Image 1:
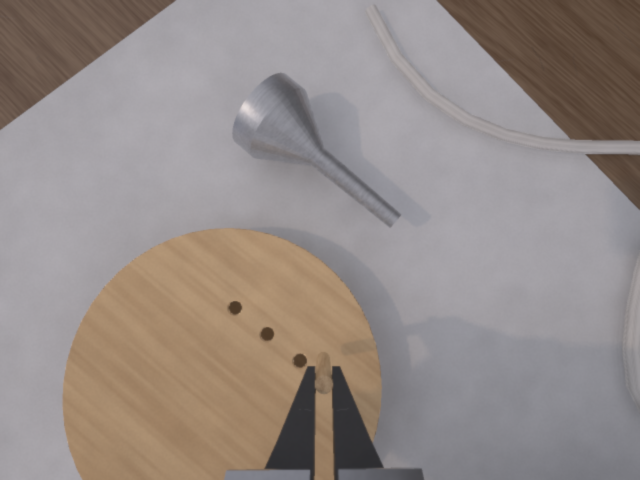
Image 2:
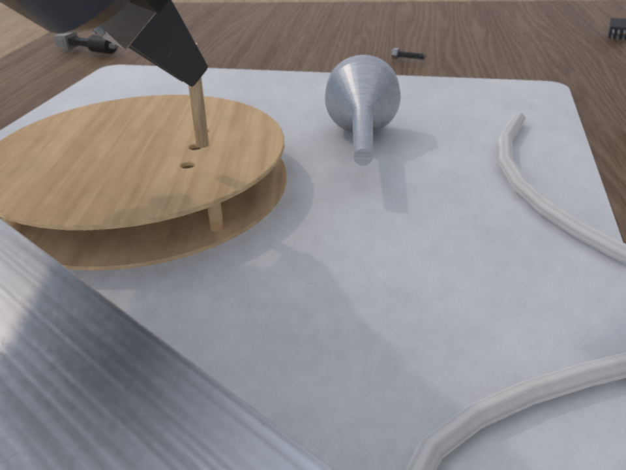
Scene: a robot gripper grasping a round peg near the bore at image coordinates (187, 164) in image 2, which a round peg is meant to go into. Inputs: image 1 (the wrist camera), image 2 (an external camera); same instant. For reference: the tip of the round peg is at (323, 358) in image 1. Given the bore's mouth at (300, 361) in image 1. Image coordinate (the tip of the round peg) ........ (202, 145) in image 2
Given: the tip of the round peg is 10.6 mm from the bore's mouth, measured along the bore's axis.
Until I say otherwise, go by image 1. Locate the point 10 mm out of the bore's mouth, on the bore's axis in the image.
(298, 366)

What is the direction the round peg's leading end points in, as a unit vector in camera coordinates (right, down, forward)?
[-0.01, 0.14, 0.99]

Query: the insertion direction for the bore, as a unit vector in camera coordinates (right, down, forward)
[-0.01, 0.13, 0.99]

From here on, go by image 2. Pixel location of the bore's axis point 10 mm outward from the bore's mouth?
(184, 141)

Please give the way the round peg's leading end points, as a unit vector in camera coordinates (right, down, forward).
[0.02, 0.84, 0.54]

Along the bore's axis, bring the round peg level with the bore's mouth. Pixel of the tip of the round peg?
(206, 170)

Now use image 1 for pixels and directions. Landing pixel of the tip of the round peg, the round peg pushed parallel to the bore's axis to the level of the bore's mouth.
(323, 353)

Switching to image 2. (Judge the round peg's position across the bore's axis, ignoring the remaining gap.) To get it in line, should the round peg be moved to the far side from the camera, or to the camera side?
To the far side from the camera, 7.2 mm.

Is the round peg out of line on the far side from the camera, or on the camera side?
On the camera side, 7.2 mm.
